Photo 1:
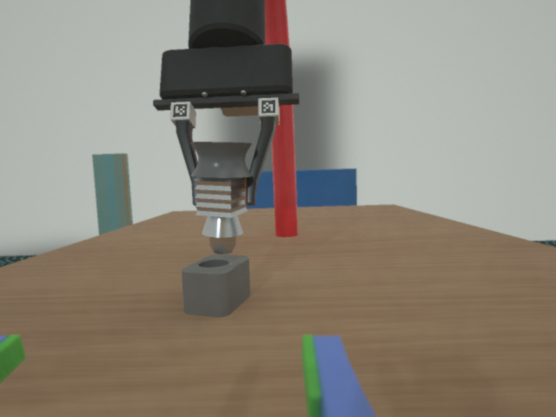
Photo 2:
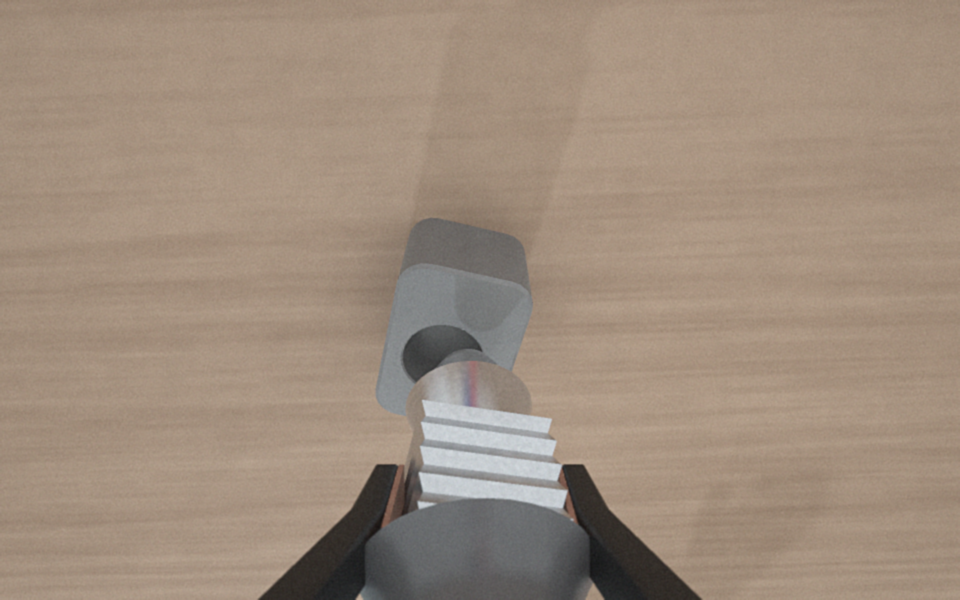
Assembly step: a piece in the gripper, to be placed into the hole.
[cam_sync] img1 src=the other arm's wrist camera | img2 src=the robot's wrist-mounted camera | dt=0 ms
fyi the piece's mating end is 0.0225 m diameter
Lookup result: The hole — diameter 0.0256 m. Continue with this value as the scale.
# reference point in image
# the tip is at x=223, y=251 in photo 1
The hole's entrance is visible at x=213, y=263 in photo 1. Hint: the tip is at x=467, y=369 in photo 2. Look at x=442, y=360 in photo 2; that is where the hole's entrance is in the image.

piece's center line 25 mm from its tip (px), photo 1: x=222, y=223
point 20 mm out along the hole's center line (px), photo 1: x=212, y=240
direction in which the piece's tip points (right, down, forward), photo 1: [-0.02, 0.99, 0.16]
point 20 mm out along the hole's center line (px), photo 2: x=439, y=401
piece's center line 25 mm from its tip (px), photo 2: x=470, y=431
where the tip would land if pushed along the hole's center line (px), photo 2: x=467, y=352
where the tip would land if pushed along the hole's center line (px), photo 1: x=223, y=262
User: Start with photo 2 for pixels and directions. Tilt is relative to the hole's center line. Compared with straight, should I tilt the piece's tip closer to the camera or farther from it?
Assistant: Farther from the camera.
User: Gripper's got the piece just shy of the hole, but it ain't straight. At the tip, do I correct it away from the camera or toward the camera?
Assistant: Away
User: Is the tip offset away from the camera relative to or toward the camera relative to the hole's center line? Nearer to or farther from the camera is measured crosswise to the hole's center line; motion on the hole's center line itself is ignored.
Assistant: toward
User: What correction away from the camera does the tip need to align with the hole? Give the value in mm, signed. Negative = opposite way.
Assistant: 4
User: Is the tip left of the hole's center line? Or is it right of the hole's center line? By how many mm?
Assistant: 8 mm right
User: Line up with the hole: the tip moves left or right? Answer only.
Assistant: left
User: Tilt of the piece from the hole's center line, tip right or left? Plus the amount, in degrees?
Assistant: 3.2° left
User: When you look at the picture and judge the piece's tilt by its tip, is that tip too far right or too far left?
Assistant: The tip is too far left.
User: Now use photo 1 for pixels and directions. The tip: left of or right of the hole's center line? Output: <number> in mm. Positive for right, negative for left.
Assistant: 8
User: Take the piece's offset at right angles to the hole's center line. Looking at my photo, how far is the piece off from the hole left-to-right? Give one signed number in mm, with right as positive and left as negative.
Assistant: +8 mm
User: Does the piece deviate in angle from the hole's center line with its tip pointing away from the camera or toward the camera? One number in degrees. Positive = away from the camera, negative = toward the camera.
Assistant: 4.2
